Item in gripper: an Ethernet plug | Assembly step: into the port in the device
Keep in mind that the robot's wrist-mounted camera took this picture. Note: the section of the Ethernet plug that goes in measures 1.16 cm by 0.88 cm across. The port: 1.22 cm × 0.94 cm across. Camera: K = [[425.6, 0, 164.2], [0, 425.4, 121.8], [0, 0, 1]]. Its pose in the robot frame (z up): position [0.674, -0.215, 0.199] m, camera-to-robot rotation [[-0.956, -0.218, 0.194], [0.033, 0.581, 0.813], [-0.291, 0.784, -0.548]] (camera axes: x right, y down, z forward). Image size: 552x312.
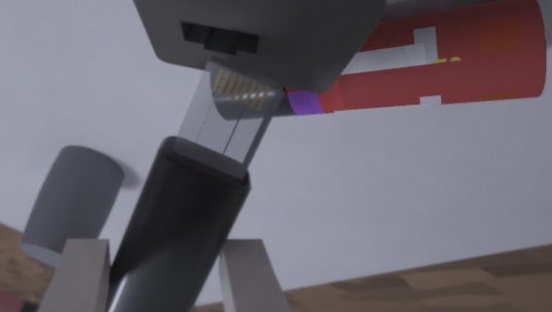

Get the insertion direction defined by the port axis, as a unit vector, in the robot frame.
[0.00, -0.38, -0.92]

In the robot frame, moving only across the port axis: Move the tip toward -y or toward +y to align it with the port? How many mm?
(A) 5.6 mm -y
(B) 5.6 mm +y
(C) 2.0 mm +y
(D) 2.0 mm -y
C

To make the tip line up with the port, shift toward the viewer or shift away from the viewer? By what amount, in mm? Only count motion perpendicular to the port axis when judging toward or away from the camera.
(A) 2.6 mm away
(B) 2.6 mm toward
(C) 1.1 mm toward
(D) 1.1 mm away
A

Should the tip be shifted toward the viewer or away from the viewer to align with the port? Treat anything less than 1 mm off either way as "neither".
Away

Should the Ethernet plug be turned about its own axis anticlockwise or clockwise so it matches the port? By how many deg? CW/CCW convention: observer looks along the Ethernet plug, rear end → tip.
9° anticlockwise

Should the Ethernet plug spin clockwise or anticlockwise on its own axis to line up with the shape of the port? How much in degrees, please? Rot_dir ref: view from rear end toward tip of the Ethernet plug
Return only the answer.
9° anticlockwise

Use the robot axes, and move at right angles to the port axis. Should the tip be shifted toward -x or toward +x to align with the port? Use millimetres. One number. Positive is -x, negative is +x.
-5.3

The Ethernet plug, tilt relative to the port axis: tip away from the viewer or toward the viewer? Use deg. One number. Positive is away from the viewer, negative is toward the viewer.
-27

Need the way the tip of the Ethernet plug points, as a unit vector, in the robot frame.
[-0.20, -0.74, -0.64]

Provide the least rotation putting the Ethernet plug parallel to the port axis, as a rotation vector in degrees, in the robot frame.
[26, -11, 5]

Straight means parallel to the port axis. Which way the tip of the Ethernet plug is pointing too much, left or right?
It points too much to the right.
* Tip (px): (246, 71)
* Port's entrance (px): (219, 38)
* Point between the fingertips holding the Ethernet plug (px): (164, 253)
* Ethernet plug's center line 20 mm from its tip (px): (195, 185)
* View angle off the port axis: 66°
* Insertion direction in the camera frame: [0.26, -0.95, 0.19]
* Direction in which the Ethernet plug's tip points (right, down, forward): [0.35, -0.89, -0.29]
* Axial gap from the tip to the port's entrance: 5.5 mm
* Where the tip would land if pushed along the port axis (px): (253, 38)
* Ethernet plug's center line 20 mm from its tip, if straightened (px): (214, 204)
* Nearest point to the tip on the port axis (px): (211, 69)
